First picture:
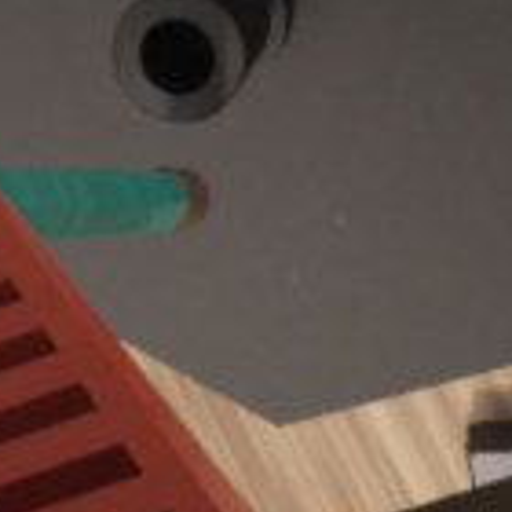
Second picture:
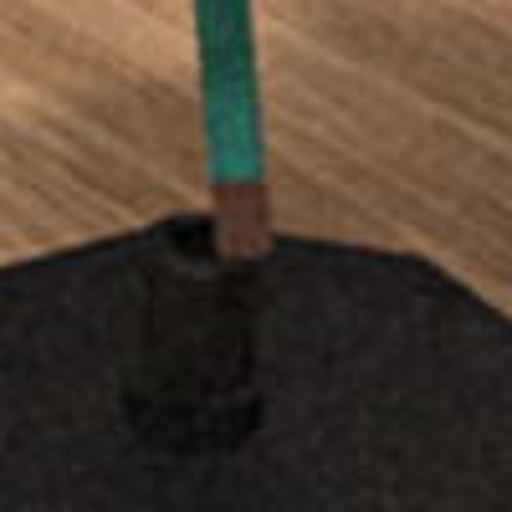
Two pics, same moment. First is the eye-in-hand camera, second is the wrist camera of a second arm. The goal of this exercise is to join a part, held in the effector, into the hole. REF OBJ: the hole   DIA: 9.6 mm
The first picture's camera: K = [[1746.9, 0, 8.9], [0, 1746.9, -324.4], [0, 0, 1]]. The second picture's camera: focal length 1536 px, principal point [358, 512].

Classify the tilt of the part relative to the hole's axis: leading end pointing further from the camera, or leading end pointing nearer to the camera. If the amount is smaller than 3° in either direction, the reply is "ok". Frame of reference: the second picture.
Nearer

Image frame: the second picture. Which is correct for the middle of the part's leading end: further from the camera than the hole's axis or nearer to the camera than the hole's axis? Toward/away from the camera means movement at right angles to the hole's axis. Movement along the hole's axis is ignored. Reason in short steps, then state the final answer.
The second picture: leading end at [245, 256], hole at [201, 240]
The first picture: leading end at [183, 198], hole at [177, 56]
Let g be the gap along the axis, d the offset away from the second picture's camera, and s the offset to the right in the second picture
s ≈ 5.8 mm
In the second picture it looks -1.6 mm out along the axis: 0.86 g + 0.51 d - 0.01 s = -1.6
In the first picture it looks 12.1 mm out along the axis: 0.31 g - 0.87 d - 0.39 s = 12.1
Solving: g = 6.6 mm, d = -14.2 mm
Answer: Nearer

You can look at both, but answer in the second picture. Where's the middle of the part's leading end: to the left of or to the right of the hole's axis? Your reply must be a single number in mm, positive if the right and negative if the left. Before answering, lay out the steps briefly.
Leading end at [245, 256], hole at [201, 240]
Gap along the axis ≈ 6.6 mm
Pushed straight in, it lands at [242, 300]
Its miss has a component of 43.8 px to the right
Scale that way ≈ 7.56 px/mm
Offset = 43.8 / 7.56 = 5.8 mm
Answer: 5.8

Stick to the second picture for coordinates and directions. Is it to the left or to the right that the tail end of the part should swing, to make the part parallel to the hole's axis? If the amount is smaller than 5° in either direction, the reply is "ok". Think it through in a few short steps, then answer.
Leading end at [245, 256]
30 mm back along its center line: [222, 10]
If it were straight, that would be at [262, 29]
The difference has a component of 40.4 px to the left
At about 8.64 px/mm, that's 40.4 / 8.64 = 4.7 mm
Its tail end leans asin(4.7 / 30) = 9° that way, so its leading end points to the right
Answer: Right
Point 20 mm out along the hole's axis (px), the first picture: [141, 99]
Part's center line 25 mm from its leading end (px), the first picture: [118, 200]
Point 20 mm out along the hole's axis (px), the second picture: [209, 104]
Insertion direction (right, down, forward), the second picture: [-0.11, 0.76, 0.64]
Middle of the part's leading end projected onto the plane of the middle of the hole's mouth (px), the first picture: [194, 181]
